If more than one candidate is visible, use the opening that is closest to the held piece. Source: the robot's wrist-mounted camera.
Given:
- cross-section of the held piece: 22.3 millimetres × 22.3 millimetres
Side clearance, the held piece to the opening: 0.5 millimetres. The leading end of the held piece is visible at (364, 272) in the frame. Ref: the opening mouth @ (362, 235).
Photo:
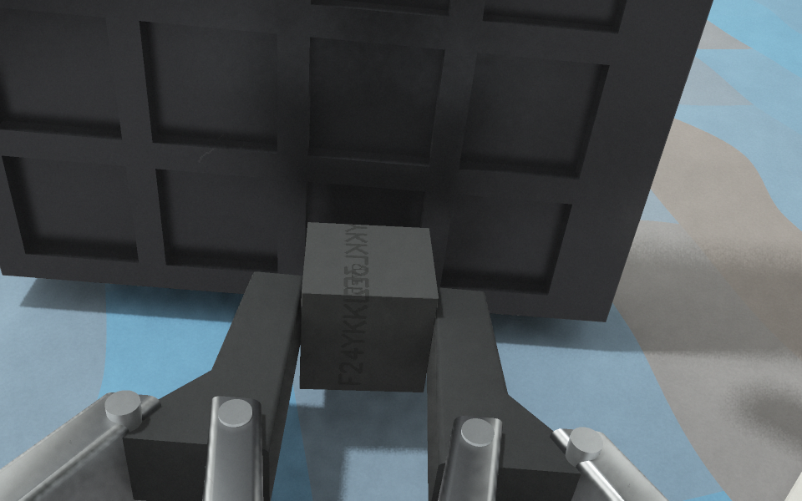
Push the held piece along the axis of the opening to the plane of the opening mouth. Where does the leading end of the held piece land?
(367, 239)
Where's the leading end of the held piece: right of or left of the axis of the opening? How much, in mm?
Right, 1.0 mm
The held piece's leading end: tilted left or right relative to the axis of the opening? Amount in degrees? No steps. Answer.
Left, 3 degrees
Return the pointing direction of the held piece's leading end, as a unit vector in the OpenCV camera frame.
[-0.05, -0.59, 0.80]
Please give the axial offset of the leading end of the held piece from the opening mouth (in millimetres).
11.0 mm
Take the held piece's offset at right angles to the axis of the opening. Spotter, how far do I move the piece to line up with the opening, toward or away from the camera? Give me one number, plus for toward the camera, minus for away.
+0.9 mm
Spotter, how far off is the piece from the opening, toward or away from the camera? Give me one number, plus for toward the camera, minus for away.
-0.9 mm
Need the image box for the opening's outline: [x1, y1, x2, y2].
[304, 181, 426, 284]
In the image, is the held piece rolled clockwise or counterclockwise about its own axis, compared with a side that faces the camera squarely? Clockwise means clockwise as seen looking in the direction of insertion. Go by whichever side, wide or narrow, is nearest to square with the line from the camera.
Clockwise
